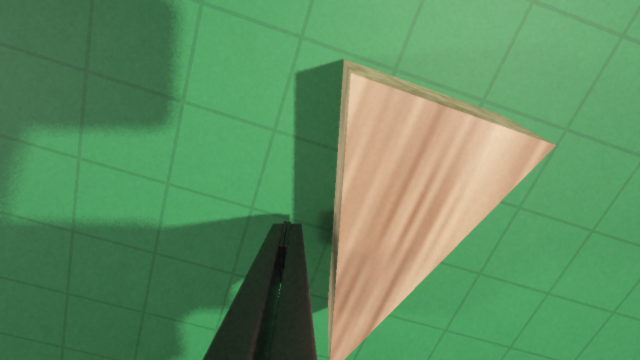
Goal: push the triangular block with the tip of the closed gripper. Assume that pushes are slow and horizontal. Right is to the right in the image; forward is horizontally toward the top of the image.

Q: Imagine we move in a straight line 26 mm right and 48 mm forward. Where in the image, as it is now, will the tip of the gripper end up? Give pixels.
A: (368, 101)

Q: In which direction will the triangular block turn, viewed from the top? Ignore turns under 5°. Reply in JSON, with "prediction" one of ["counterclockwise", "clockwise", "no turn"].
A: {"prediction": "clockwise"}

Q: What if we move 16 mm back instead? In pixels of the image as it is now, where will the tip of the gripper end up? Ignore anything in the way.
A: (289, 276)

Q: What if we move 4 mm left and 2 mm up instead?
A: (276, 242)
